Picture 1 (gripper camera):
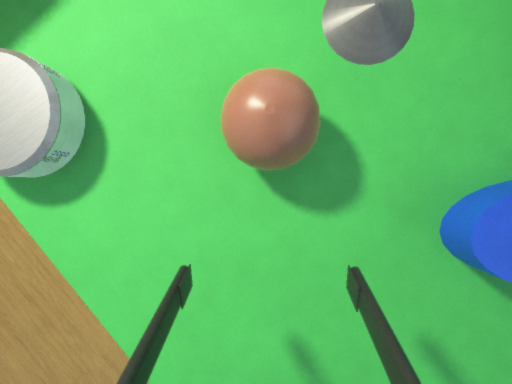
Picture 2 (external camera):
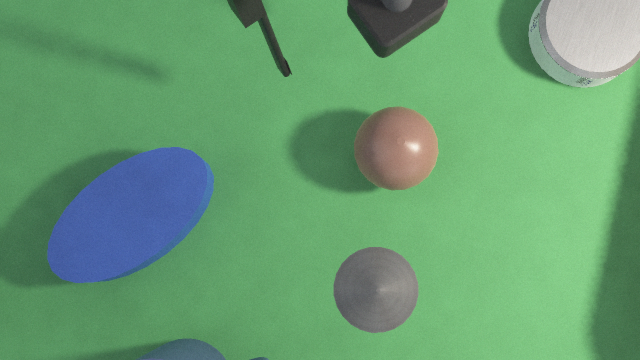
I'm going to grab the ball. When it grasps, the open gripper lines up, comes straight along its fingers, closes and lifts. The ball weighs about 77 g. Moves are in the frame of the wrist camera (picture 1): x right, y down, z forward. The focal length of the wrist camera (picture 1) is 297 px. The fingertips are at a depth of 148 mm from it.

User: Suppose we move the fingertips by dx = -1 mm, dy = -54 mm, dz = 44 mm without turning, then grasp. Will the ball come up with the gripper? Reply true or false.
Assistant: false
